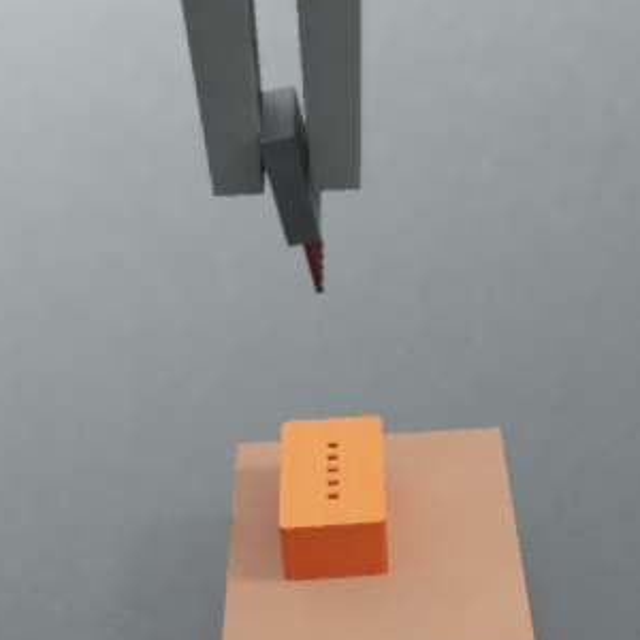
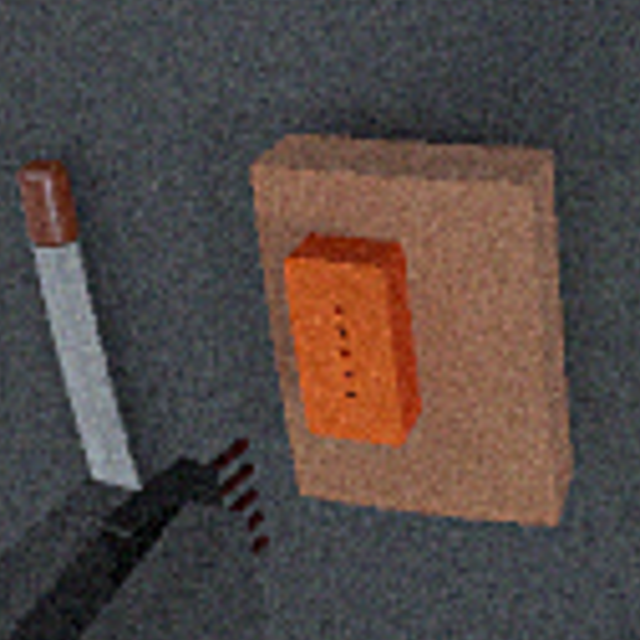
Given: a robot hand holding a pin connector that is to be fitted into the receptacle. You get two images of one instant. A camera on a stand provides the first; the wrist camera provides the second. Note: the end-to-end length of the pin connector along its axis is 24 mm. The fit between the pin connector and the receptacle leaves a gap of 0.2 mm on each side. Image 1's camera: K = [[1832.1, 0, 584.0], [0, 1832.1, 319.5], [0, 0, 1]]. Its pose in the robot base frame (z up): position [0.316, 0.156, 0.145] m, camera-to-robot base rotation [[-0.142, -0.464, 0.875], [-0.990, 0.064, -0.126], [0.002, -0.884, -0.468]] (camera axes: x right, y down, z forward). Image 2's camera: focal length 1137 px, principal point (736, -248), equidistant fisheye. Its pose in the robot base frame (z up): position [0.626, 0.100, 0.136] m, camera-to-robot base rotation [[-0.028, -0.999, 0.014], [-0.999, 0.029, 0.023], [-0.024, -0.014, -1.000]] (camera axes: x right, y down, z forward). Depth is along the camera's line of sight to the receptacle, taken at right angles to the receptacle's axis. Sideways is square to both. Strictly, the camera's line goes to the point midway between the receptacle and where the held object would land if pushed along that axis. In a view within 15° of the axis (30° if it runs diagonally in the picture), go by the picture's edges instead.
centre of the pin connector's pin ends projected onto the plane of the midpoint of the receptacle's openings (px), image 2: (347, 362)
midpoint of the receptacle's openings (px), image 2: (343, 355)
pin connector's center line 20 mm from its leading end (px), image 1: (283, 137)
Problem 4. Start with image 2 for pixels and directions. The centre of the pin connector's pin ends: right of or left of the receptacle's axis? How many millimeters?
right, 1.0 mm
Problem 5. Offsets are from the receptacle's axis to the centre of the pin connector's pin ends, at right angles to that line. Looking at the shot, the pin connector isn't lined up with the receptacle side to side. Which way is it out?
Right
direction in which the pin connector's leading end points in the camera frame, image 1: [0.18, 0.86, 0.47]
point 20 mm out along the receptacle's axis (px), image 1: (323, 351)
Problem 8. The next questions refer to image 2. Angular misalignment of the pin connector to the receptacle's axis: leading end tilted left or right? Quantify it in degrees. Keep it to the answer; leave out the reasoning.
right, 8°
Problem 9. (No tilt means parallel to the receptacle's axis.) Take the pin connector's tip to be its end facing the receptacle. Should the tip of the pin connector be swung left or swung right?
It should be swung left.
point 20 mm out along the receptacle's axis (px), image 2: (291, 426)
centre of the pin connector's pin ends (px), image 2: (255, 491)
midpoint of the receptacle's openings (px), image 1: (332, 469)
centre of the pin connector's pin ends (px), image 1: (320, 269)
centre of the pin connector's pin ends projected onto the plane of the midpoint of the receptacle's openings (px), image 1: (335, 473)
